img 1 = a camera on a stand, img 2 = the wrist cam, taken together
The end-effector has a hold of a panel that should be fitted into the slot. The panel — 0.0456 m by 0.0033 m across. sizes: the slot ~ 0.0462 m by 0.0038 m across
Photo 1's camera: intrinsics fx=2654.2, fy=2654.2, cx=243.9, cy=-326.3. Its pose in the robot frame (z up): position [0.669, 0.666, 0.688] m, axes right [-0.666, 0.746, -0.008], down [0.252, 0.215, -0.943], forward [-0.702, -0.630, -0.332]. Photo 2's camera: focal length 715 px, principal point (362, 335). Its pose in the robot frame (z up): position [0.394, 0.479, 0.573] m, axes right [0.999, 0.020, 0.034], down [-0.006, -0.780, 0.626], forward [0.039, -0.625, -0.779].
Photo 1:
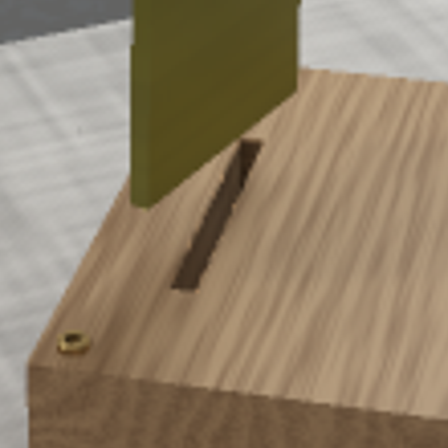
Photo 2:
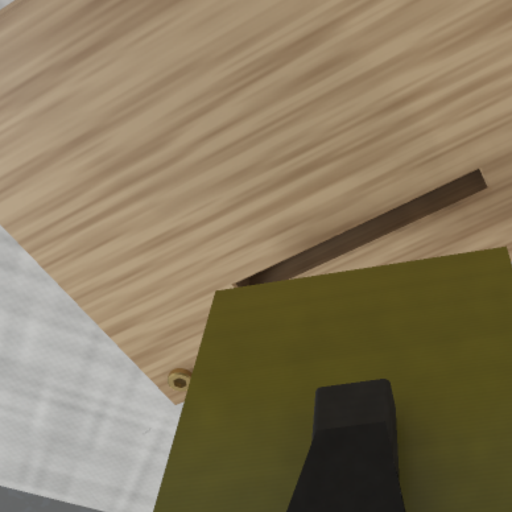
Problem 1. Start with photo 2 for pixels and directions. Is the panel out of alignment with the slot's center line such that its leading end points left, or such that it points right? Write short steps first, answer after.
Leading end at (359, 277)
20 mm back along its center line: (359, 360)
If it were straight, that would be at (364, 361)
The difference has a component of 5.0 px left
At about 7.46 px/mm, that's 5.0 / 7.46 = 0.7 mm
Its rear end leans asin(0.7 / 20) = 2° that way, so its leading end points right
=> Right
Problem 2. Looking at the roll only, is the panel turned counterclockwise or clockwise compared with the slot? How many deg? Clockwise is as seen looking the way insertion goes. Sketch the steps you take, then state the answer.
Across its leading end, its midline runs from (218, 298) to (506, 254)
Matched to the slot, that would run from (236, 330) to (497, 217)
So it's rolled about 17° clockwise
=> 17° clockwise
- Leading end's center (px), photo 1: (217, 146)
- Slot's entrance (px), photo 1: (218, 210)
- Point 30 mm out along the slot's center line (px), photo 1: (216, 40)
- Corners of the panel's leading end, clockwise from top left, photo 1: (130, 205), (280, 87), (297, 92), (148, 211)
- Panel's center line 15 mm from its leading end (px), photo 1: (219, 59)
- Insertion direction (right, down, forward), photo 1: [0.01, 0.94, 0.33]
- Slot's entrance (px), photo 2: (356, 238)
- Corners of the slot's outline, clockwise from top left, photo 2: (234, 284), (479, 169), (488, 189), (246, 300)
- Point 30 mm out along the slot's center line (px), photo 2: (362, 353)
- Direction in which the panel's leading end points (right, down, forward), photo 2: [0.00, -0.62, 0.78]
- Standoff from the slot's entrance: 11.6 mm
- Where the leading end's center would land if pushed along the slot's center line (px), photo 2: (357, 238)
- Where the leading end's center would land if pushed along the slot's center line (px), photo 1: (218, 211)
